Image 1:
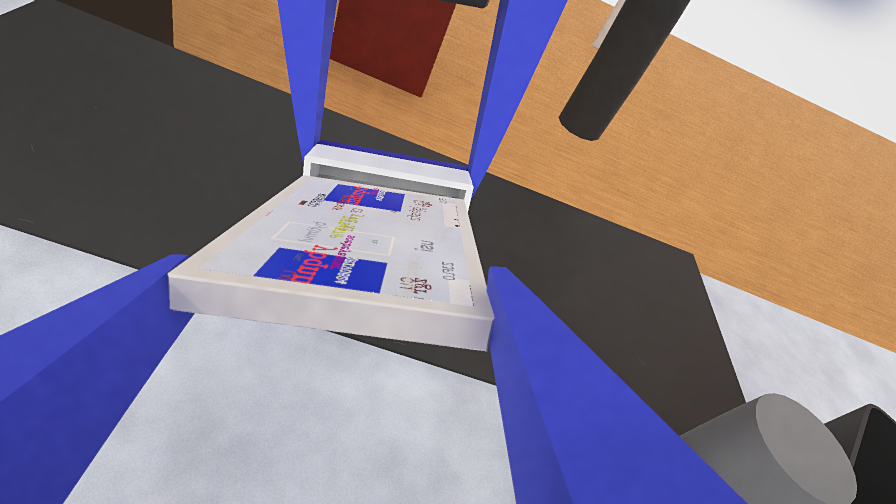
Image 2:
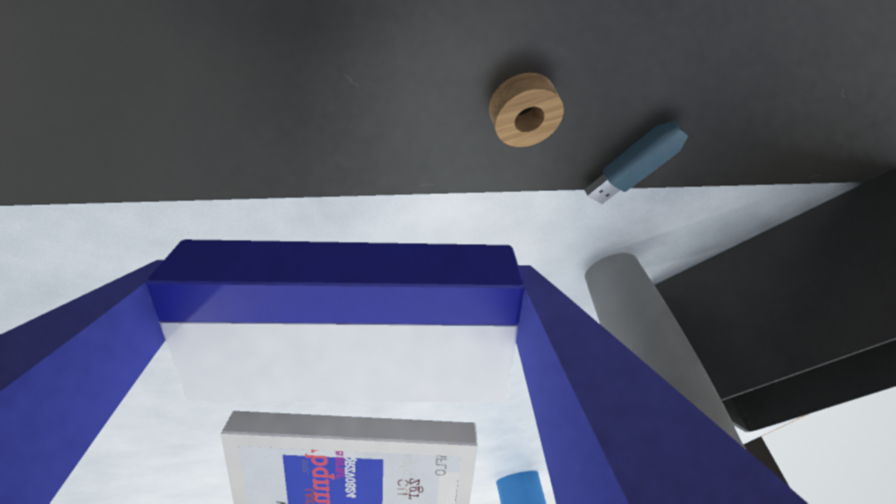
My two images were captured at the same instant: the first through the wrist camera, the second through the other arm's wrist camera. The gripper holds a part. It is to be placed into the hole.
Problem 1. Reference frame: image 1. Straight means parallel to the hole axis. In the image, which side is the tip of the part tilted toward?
Right

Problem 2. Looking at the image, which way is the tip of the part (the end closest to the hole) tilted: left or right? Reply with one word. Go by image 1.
right

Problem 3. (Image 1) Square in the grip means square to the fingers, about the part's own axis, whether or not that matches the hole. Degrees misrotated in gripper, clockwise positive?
+6°

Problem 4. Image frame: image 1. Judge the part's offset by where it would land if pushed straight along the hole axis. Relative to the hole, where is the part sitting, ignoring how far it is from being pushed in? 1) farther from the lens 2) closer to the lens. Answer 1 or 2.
2

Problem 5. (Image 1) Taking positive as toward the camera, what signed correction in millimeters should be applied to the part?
-1.9 mm

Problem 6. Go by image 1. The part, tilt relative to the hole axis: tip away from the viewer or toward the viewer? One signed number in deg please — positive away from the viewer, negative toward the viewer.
5

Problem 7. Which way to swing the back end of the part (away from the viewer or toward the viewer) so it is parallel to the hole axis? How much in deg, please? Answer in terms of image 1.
5° away

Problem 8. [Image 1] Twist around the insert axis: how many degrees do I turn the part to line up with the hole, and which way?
2°, clockwise

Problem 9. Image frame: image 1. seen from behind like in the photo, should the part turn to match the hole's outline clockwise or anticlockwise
clockwise
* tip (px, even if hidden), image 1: (383, 196)
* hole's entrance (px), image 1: (388, 188)
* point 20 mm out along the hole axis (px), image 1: (385, 202)
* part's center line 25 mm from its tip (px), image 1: (377, 211)
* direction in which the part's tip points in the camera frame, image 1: [-0.02, -0.33, 0.94]
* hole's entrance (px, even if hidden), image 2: (353, 374)
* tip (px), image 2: (352, 426)
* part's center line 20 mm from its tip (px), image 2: (353, 474)
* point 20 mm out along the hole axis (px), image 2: (357, 424)
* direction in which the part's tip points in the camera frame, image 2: [0.07, -0.89, -0.44]
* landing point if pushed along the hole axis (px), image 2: (348, 380)
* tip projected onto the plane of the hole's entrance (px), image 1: (386, 184)
